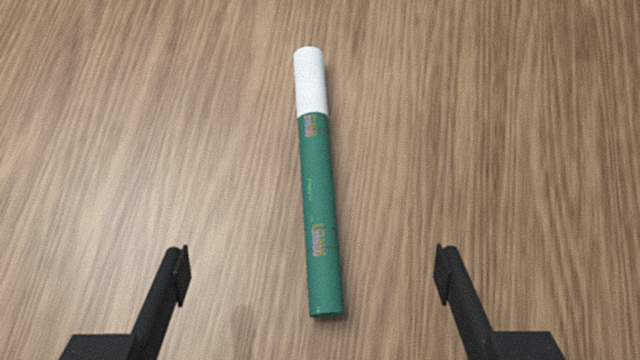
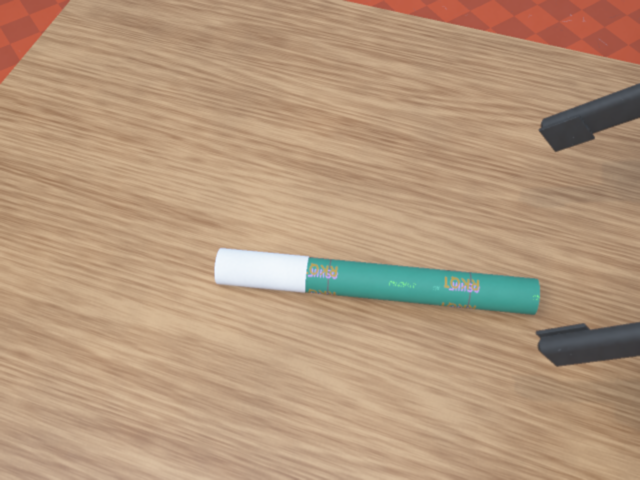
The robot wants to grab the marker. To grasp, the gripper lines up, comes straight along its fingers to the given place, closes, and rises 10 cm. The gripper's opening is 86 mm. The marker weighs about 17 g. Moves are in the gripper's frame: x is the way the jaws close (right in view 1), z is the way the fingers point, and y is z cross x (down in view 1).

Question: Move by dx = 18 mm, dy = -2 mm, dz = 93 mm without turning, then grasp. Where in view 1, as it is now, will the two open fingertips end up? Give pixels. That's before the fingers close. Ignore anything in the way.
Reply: [262, 149] and [431, 148]

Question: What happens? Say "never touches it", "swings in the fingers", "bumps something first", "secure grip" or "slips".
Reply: secure grip
